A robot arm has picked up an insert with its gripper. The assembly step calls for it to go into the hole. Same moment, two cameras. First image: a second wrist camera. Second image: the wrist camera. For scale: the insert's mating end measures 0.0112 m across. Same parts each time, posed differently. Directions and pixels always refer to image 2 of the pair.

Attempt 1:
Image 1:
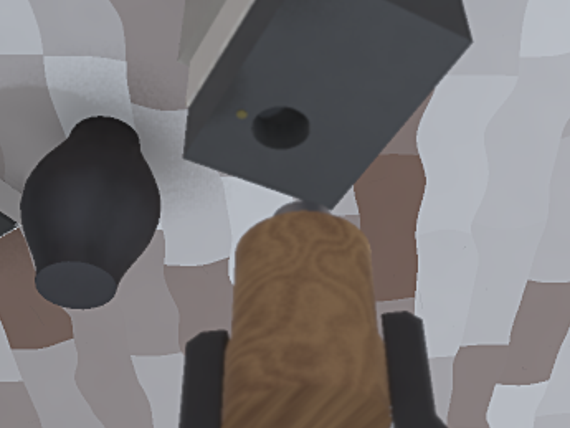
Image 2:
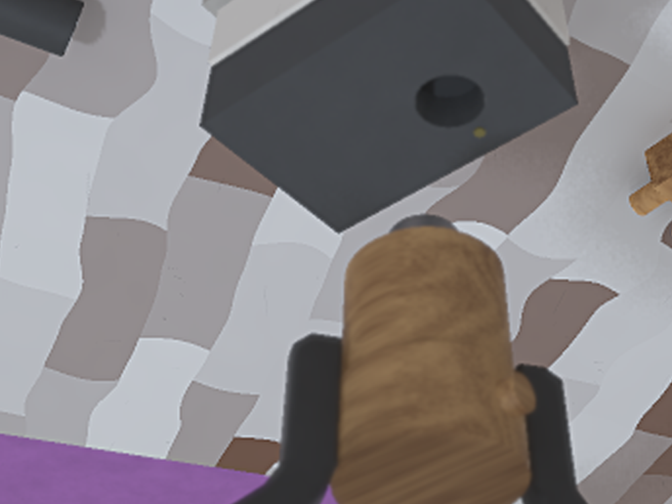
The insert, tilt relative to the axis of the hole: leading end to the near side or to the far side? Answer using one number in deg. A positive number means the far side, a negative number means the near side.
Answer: 0

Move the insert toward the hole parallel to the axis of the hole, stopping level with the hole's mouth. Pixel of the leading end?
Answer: (420, 111)

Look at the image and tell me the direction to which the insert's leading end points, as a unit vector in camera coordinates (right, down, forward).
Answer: [-0.07, -0.70, 0.71]

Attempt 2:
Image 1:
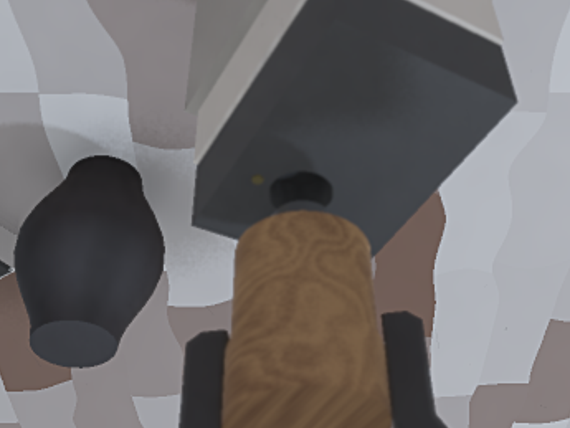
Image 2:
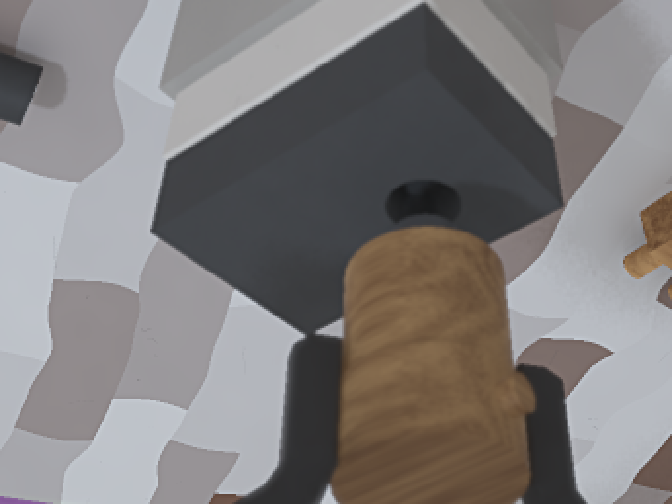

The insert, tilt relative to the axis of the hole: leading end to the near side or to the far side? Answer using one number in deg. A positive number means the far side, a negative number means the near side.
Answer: 0

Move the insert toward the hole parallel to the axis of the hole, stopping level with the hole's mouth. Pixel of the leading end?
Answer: (423, 206)

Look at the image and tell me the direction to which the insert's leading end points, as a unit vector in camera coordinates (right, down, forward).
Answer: [-0.07, -0.70, 0.71]

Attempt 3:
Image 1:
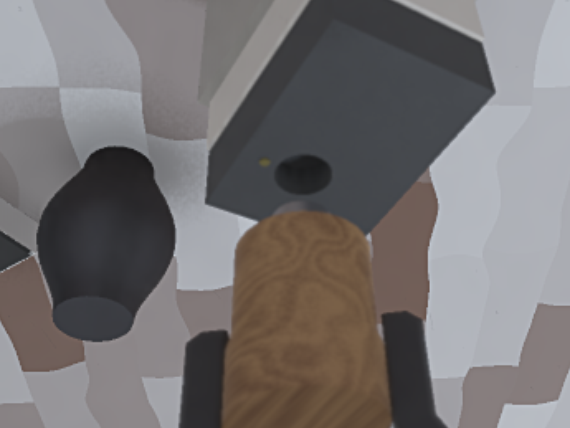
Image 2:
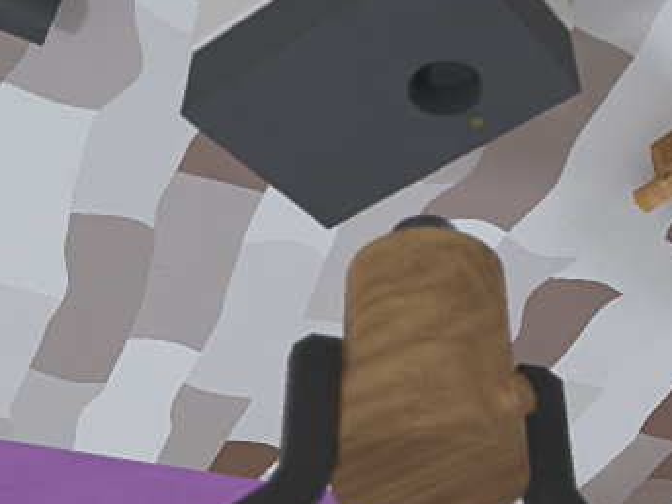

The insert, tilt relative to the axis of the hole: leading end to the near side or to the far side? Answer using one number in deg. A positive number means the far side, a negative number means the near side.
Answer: 0

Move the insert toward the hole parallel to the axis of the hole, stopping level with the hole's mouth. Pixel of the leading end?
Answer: (421, 137)

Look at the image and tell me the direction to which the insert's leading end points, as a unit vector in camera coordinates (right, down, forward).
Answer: [-0.07, -0.70, 0.71]

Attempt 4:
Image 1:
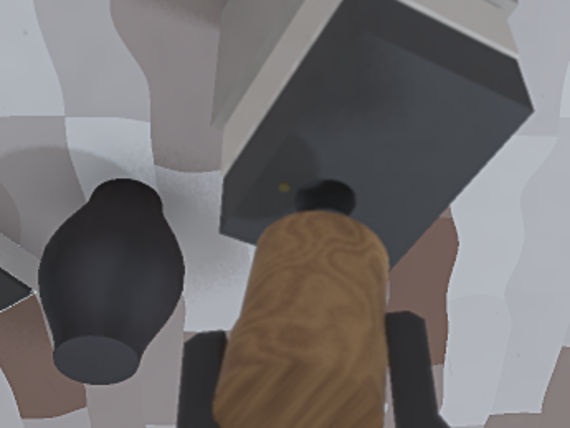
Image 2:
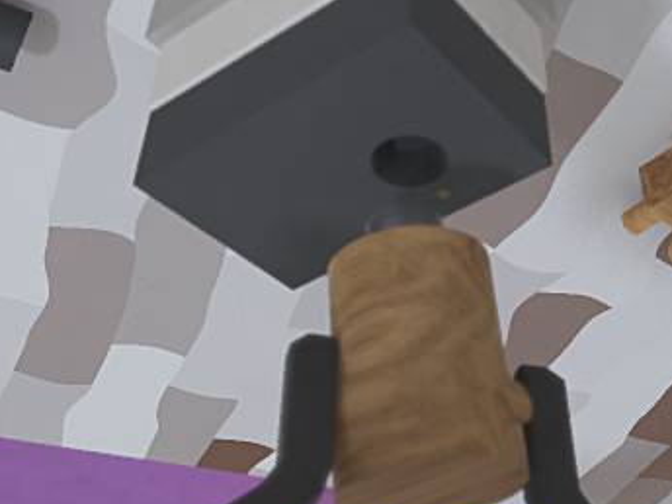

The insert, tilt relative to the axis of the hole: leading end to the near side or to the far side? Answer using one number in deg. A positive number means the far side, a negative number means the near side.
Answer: -7

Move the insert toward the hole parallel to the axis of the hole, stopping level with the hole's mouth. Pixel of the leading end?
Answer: (405, 171)

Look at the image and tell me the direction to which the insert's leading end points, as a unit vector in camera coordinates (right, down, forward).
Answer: [-0.14, -0.81, 0.57]

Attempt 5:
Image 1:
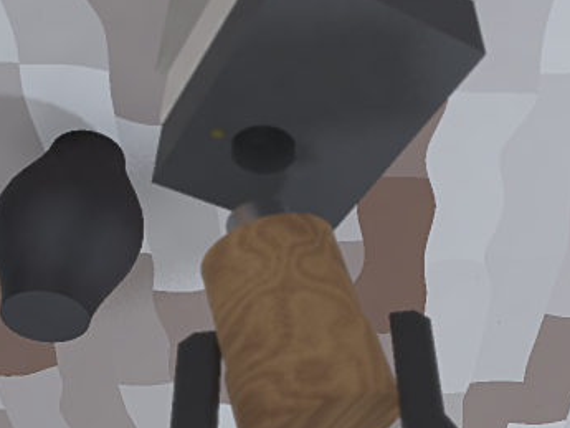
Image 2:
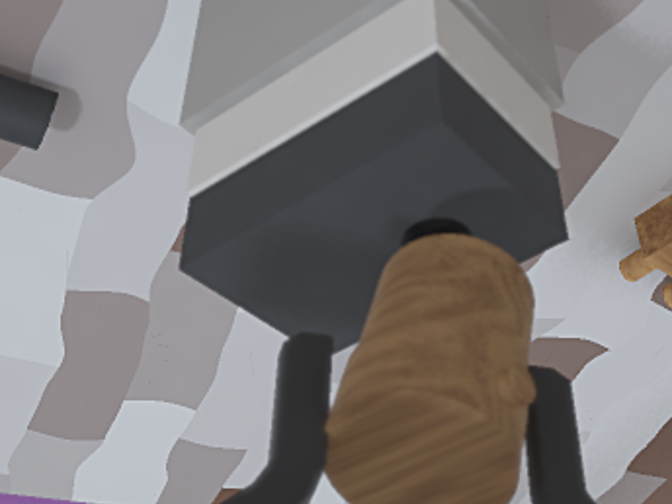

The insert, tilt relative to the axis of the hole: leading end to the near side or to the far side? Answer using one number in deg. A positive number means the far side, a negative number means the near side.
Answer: 15

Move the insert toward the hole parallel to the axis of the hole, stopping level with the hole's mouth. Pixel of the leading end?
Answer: (460, 217)

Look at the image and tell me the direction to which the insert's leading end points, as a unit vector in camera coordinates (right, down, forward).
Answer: [0.11, -0.51, 0.86]

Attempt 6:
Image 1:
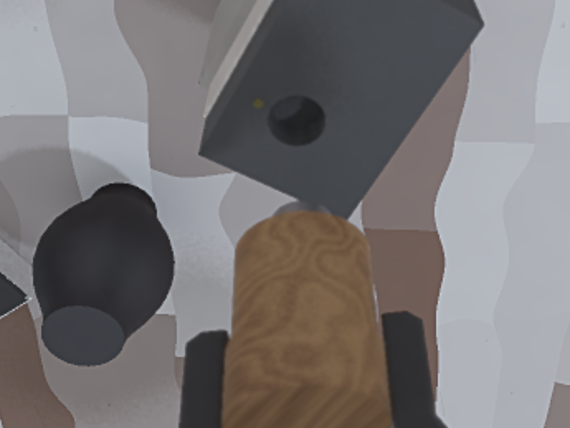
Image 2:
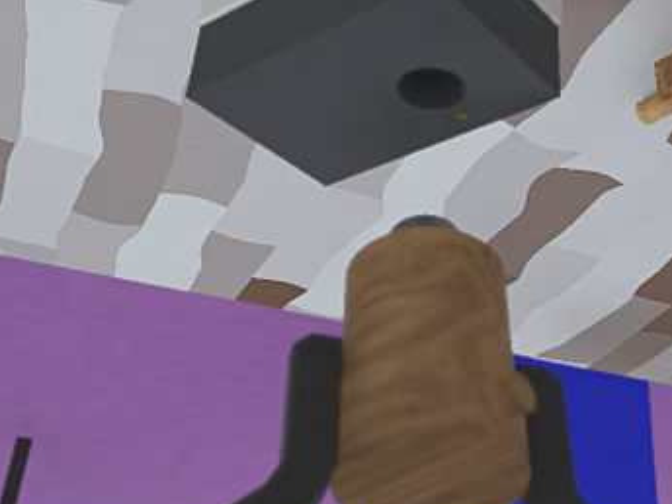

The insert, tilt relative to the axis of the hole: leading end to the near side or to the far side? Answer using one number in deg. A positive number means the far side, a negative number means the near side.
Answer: 13

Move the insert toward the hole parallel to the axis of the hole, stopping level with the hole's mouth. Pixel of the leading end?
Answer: (432, 77)

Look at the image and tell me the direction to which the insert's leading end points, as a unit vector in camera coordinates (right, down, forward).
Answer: [-0.07, -0.70, 0.71]
